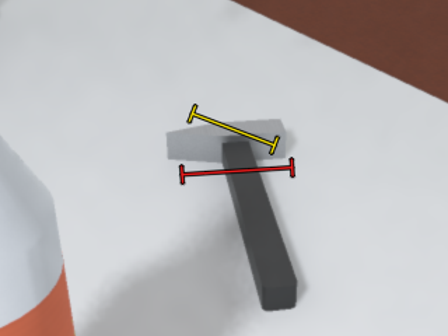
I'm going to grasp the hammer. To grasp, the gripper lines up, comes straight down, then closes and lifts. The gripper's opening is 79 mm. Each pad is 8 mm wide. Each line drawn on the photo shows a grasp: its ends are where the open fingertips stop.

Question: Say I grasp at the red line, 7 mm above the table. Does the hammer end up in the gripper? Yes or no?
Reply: Yes
